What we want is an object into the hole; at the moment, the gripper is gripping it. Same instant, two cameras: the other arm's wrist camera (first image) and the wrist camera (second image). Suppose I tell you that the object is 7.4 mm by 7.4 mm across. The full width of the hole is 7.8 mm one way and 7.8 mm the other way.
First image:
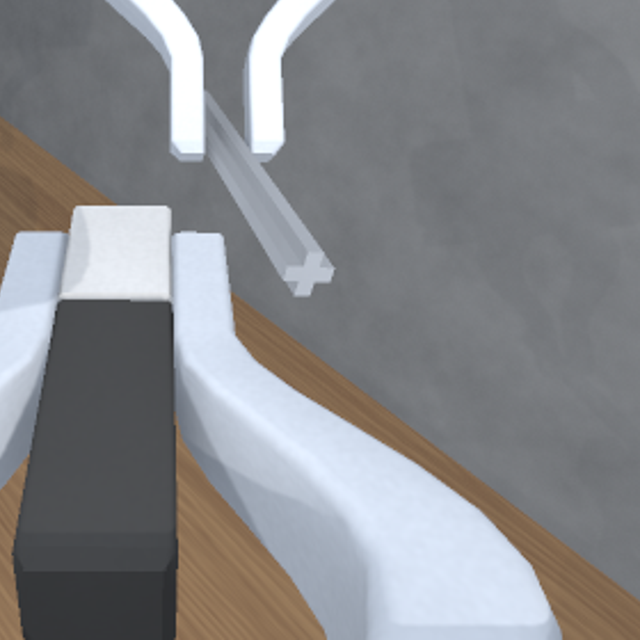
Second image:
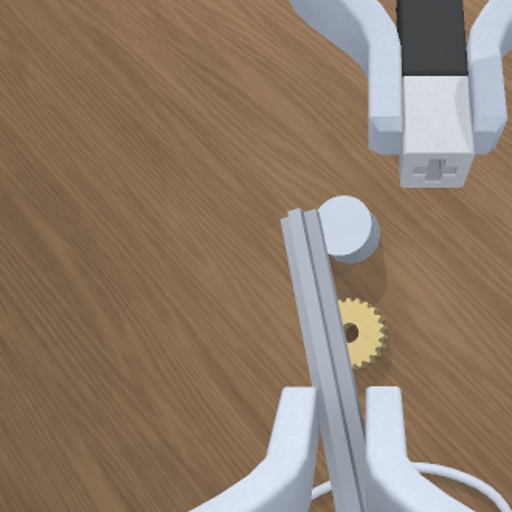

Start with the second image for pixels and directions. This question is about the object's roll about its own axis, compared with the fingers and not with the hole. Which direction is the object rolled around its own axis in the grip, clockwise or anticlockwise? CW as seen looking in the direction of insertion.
Anticlockwise
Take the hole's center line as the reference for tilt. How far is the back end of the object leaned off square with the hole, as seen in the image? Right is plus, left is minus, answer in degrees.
12°
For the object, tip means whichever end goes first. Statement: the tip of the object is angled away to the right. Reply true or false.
false
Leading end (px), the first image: (309, 274)
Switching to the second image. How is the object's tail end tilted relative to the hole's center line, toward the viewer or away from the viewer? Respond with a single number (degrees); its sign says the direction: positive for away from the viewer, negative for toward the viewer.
3
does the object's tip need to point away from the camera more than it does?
yes
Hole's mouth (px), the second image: (435, 171)
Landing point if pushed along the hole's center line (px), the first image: (315, 298)
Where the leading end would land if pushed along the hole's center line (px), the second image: (300, 193)
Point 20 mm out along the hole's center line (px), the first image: (128, 164)
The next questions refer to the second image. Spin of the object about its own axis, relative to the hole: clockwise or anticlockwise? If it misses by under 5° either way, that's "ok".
Anticlockwise
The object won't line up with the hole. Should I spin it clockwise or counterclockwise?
Spin it 12° clockwise.
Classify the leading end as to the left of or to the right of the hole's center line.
Left
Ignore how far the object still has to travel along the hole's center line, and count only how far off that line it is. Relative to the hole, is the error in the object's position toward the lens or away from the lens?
Away from the lens
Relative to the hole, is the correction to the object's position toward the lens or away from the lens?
Toward the lens
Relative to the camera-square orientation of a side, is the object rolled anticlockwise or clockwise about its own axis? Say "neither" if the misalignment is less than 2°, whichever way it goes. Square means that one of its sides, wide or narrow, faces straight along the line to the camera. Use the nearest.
Anticlockwise
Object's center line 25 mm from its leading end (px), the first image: (251, 187)
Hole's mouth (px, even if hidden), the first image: (122, 245)
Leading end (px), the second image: (299, 215)
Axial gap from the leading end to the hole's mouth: 5.0 mm
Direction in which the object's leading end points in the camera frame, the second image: [-0.22, -0.94, 0.25]
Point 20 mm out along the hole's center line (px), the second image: (440, 273)
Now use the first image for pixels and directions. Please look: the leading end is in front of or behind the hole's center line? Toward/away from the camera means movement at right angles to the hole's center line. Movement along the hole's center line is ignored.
Behind
